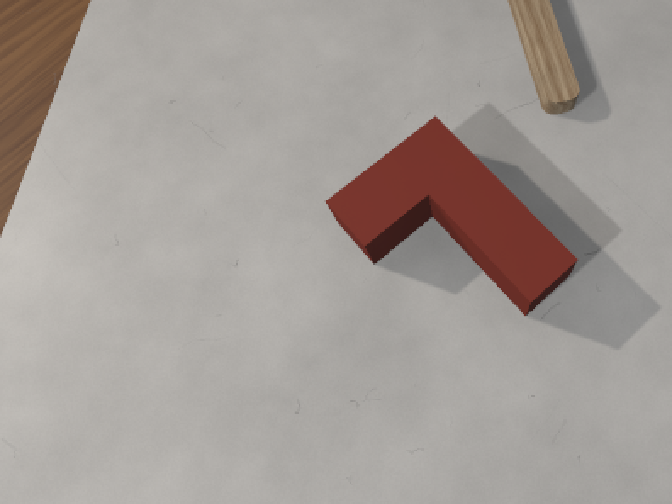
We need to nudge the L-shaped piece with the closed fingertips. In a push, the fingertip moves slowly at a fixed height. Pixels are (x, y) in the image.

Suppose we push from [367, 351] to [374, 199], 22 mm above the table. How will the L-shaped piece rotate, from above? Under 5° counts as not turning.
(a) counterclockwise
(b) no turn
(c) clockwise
c
